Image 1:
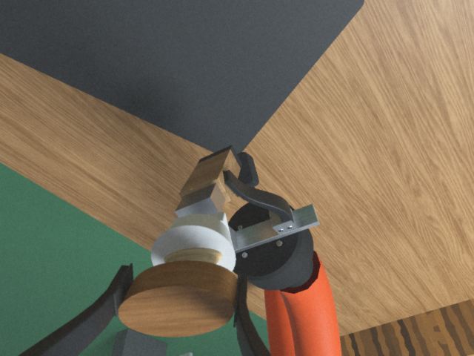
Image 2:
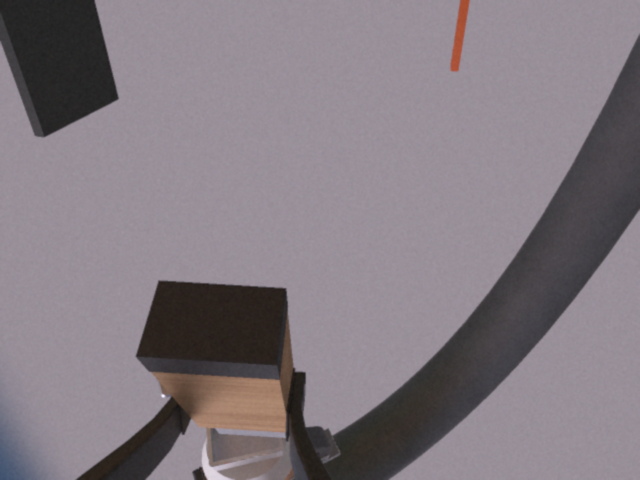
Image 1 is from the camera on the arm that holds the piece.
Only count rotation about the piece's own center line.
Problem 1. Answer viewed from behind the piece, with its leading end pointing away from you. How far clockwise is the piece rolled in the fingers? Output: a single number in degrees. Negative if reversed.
-14
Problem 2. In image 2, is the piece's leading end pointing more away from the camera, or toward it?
Toward
